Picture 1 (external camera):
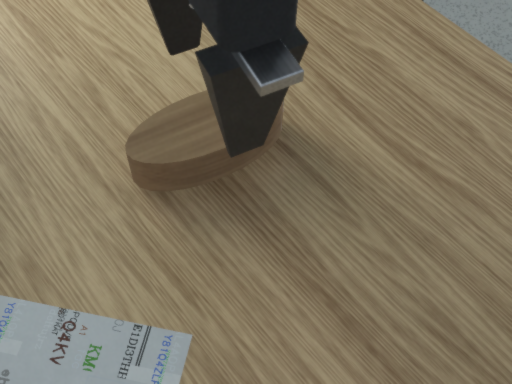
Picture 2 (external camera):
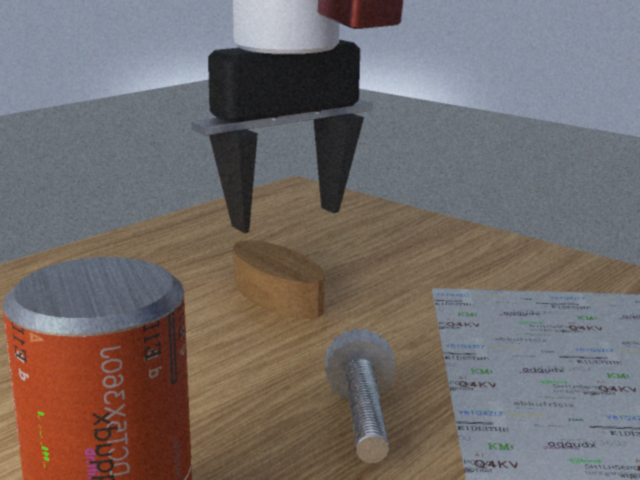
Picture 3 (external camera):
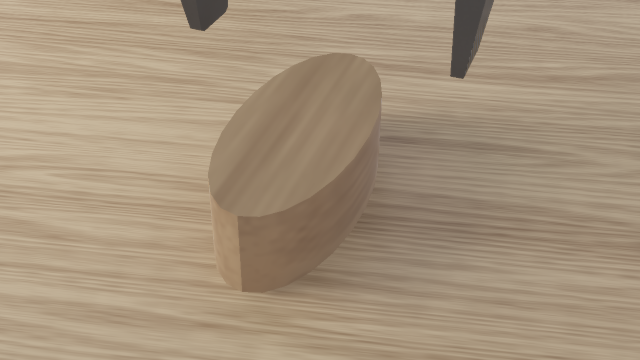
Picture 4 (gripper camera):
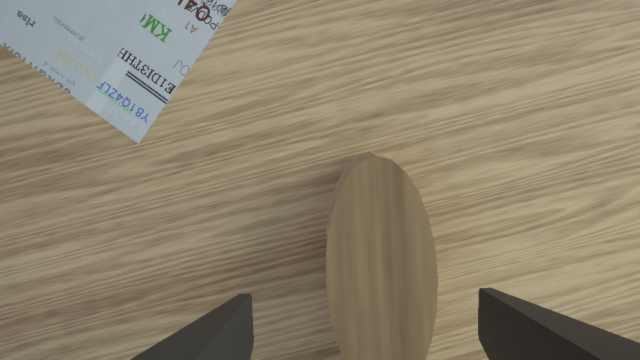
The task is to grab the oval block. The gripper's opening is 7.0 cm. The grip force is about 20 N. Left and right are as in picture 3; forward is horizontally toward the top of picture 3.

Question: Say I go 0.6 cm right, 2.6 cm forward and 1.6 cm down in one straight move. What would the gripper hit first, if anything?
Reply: Nothing
